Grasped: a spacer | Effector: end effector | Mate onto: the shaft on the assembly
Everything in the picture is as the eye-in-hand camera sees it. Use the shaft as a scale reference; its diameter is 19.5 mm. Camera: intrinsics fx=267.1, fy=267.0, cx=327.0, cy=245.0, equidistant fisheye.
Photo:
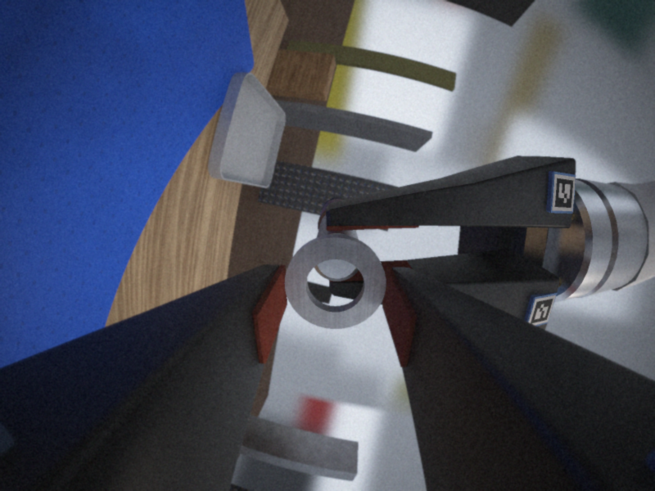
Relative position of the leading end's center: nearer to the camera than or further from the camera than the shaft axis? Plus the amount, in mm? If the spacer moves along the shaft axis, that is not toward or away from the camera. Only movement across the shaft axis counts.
Further, 8 mm
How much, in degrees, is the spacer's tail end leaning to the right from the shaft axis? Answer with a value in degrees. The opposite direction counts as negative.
0
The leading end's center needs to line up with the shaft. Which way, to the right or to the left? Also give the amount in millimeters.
0 mm
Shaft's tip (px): [337, 259]
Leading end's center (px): [335, 281]
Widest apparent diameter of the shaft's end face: 41 px
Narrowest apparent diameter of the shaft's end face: 38 px
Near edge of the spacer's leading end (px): [336, 234]
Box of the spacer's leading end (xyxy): [287, 234, 383, 322]
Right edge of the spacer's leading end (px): [383, 281]
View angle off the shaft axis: 20°
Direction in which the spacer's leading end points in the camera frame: [0.04, -0.29, 0.96]
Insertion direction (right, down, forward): [0.04, -0.29, 0.96]
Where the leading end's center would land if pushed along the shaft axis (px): [335, 279]
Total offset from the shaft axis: 8 mm
